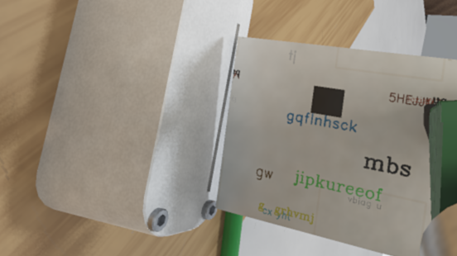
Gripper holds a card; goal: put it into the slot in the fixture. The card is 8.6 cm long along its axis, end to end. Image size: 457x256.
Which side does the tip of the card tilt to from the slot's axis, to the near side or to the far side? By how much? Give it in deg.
0 deg

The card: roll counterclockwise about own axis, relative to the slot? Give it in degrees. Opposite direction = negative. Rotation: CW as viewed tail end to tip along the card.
+8

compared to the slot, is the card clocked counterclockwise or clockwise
counterclockwise

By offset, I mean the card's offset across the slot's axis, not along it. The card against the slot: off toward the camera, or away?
toward the camera

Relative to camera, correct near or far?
Far

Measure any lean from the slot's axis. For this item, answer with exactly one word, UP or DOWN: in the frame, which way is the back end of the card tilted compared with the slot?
DOWN

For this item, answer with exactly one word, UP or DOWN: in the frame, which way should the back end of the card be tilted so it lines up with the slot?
UP

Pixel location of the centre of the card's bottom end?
(227, 122)

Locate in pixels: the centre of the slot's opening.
(224, 105)

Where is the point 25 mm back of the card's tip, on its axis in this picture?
(299, 135)

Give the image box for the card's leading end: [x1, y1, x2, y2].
[215, 40, 238, 203]

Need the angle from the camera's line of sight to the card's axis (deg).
57

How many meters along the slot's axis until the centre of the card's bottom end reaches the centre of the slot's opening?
0.0040 m

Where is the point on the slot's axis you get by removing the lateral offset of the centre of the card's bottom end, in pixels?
(234, 106)

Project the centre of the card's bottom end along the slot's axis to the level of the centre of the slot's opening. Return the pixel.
(216, 120)

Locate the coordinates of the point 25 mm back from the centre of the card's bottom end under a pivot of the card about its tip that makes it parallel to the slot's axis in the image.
(299, 132)
